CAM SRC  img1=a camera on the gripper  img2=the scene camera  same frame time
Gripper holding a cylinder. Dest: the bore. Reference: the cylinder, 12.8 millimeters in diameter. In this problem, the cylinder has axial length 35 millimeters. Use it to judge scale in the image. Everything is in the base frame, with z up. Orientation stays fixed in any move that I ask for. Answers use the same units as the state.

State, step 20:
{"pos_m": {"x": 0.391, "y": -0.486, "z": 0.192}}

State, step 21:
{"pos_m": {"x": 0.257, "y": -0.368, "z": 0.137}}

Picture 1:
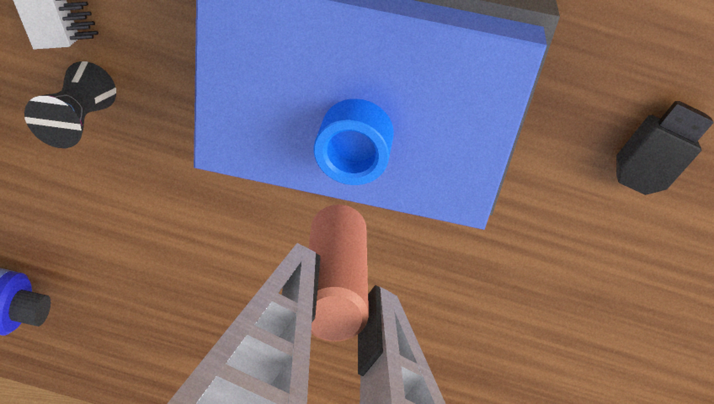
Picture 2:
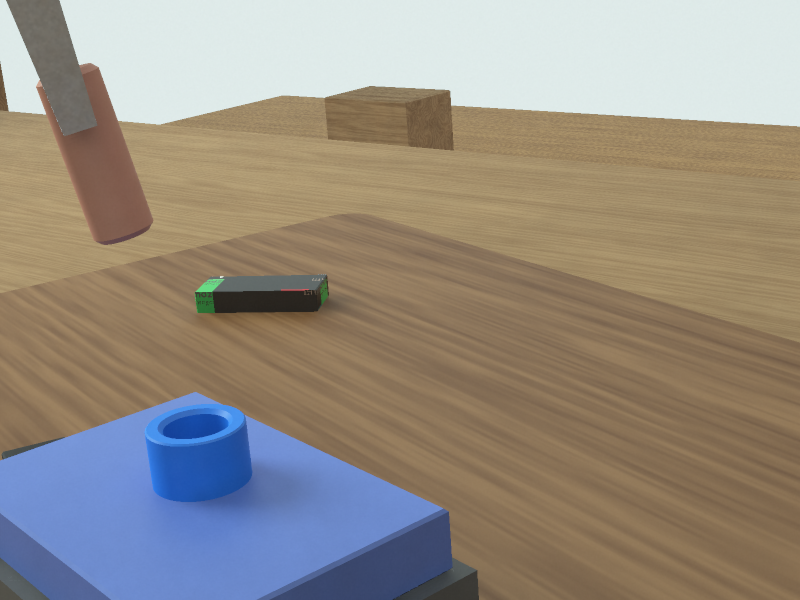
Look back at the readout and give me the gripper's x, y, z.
{"x": 0.257, "y": -0.368, "z": 0.137}
